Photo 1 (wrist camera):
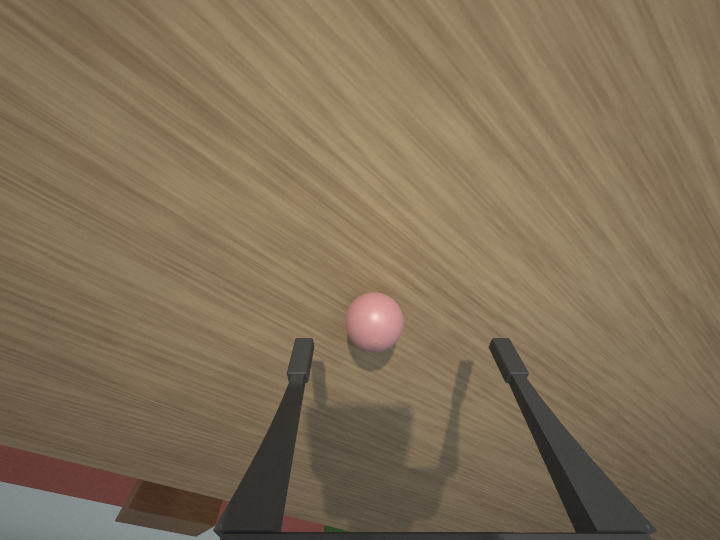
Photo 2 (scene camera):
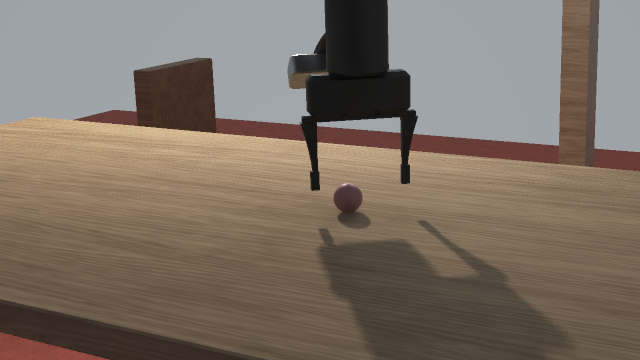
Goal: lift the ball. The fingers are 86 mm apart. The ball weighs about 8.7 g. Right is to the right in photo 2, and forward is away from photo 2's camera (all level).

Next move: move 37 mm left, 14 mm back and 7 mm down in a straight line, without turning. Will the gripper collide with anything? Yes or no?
No
